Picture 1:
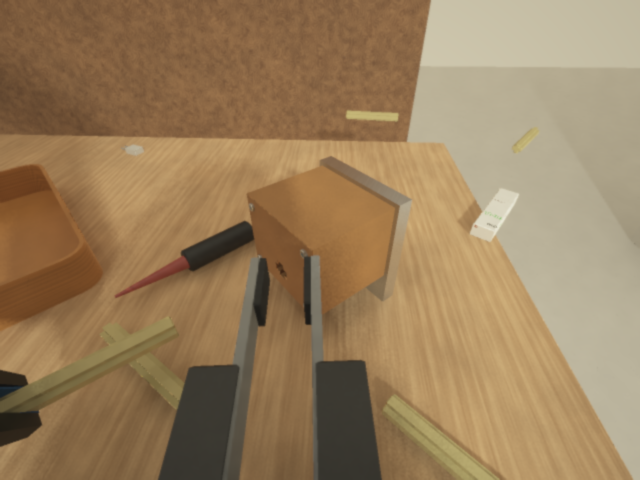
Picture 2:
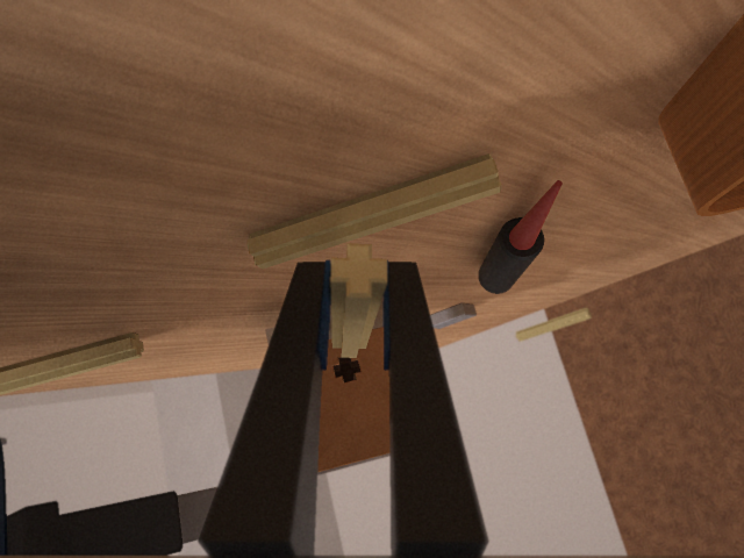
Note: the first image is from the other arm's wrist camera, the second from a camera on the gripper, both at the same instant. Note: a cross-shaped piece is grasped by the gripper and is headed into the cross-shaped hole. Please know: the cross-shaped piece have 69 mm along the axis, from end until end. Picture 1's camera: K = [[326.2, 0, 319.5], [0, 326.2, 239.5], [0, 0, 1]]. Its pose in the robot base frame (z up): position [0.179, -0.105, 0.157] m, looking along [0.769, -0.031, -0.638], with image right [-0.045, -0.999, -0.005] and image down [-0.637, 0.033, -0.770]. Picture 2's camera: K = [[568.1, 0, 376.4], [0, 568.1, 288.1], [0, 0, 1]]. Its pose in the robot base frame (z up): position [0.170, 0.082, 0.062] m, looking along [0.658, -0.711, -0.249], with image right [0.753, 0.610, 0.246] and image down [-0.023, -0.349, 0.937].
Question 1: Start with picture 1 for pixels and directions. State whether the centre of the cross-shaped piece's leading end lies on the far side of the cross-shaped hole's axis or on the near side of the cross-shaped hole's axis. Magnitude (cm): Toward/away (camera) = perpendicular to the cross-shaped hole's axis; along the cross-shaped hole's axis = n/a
0.0 cm
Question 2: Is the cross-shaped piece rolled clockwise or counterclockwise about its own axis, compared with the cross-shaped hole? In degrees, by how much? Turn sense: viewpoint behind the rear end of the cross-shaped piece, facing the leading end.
clockwise, 14°
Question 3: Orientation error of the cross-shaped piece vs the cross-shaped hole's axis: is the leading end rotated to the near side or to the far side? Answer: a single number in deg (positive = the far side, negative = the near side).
0
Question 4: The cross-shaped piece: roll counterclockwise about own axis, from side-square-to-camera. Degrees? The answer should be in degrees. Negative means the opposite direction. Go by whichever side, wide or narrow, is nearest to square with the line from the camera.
27
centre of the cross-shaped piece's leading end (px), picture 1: (174, 325)
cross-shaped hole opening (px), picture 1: (281, 270)
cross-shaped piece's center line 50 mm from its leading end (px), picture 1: (41, 393)
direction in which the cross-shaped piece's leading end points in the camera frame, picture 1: [0.79, -0.39, 0.47]
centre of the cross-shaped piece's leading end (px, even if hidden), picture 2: (349, 341)
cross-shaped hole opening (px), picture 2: (346, 368)
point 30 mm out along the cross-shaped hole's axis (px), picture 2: (347, 356)
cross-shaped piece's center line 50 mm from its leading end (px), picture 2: (355, 297)
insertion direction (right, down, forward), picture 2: [-0.06, 0.27, 0.96]
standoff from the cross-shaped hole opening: 5.7 cm
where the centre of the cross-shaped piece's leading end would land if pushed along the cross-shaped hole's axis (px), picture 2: (347, 368)
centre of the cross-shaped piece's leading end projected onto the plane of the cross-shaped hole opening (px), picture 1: (281, 270)
